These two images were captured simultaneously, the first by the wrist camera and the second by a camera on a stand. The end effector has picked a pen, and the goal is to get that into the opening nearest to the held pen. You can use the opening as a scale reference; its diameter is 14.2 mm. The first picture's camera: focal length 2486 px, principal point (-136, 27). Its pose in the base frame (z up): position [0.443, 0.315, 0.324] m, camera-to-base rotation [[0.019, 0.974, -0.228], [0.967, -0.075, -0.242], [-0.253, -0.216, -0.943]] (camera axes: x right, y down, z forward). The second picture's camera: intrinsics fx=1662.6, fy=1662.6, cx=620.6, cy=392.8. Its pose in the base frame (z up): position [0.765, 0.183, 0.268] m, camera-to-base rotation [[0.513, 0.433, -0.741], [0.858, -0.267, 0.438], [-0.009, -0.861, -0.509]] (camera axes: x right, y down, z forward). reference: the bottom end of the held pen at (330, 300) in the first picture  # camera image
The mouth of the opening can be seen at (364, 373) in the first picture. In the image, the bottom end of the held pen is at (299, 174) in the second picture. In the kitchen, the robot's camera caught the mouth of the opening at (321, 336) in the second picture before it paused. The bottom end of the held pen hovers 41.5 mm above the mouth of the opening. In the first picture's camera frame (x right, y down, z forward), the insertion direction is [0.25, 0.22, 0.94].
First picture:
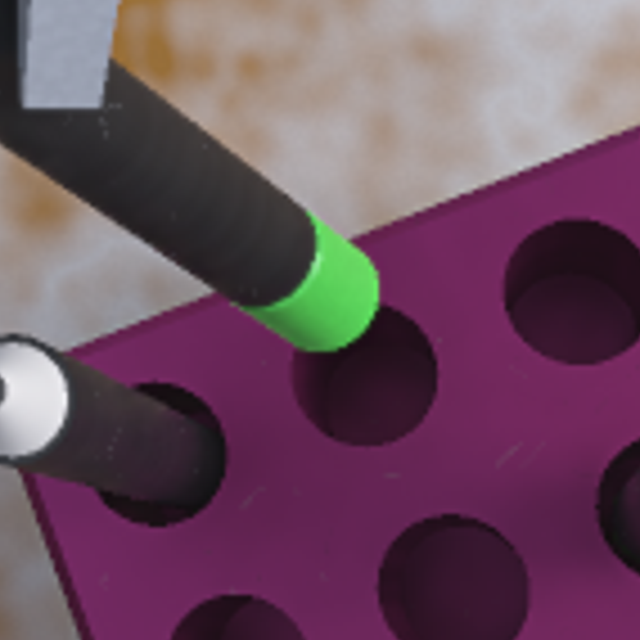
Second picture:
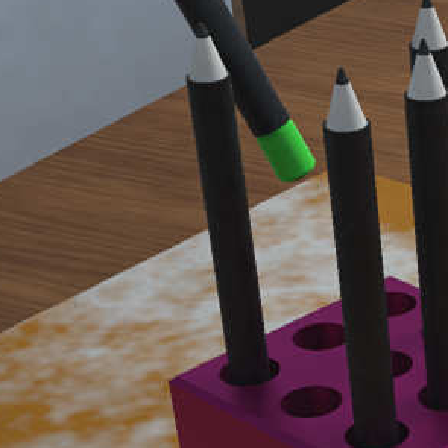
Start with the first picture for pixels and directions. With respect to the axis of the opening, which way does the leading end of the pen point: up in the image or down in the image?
down
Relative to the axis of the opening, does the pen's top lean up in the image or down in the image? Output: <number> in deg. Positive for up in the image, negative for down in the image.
12
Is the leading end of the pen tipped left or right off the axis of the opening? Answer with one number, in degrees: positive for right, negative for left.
20
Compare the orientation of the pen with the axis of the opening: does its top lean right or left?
left
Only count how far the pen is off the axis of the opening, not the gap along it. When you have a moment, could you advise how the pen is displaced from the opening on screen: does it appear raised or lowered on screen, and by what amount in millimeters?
Raised, 2.5 mm
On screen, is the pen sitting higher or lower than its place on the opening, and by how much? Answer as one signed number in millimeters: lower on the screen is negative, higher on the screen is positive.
+2.5 mm
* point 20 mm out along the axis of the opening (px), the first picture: (349, 355)
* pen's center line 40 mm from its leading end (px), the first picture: (92, 127)
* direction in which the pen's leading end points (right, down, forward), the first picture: [0.56, 0.39, 0.74]
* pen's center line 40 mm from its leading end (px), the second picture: (210, 19)
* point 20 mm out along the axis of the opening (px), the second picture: (313, 262)
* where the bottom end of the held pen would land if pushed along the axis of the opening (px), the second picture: (317, 332)
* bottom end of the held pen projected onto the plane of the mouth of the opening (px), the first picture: (362, 347)
